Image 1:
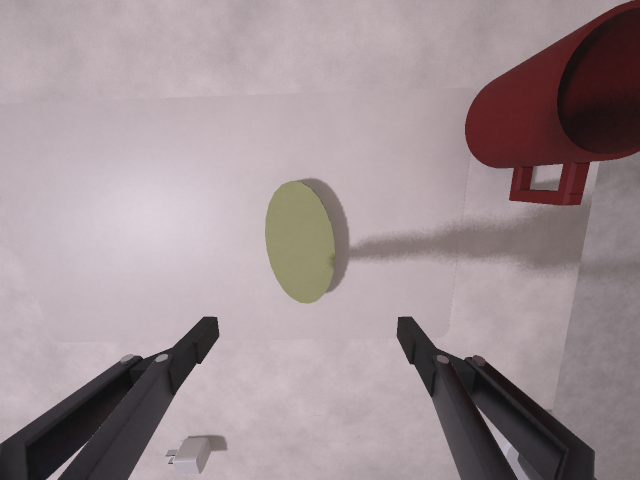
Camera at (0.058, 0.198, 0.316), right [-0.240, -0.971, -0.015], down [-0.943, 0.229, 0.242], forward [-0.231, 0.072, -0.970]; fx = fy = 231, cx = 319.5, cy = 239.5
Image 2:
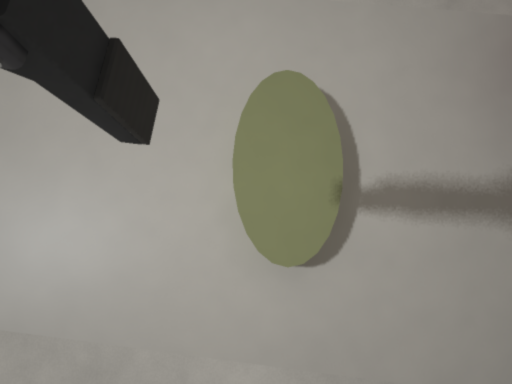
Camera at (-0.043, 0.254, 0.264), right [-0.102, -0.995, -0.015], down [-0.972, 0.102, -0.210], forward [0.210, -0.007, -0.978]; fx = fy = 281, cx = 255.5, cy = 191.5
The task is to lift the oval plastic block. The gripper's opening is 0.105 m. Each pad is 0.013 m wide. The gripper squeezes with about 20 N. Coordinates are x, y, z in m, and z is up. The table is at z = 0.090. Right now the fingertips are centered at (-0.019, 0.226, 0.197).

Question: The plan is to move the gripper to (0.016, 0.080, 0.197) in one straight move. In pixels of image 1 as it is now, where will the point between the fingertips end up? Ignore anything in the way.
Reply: (568, 208)

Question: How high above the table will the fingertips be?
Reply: 0.107 m

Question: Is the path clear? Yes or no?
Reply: Yes

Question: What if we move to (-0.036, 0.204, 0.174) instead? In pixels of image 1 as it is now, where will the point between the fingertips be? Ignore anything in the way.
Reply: (346, 320)

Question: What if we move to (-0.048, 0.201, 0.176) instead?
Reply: (355, 336)
